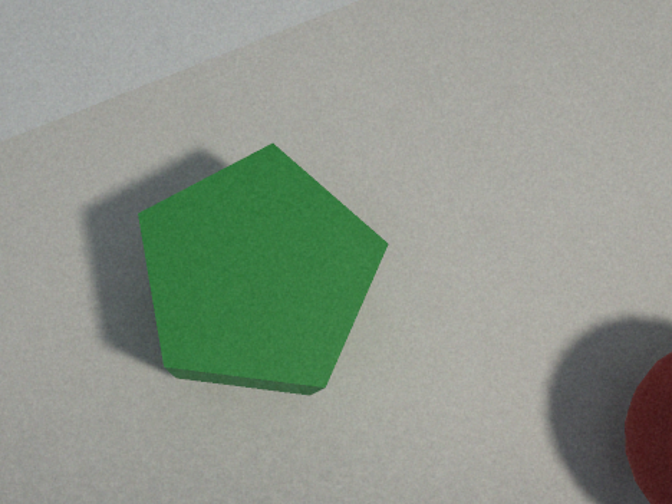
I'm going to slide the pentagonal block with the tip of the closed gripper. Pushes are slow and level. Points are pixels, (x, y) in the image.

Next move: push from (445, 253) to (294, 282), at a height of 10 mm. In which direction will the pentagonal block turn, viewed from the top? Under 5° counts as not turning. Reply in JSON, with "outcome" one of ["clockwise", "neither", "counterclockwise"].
{"outcome": "neither"}

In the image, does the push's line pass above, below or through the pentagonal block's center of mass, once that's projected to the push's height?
Through it

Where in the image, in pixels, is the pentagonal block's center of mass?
(255, 283)

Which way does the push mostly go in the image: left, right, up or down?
left
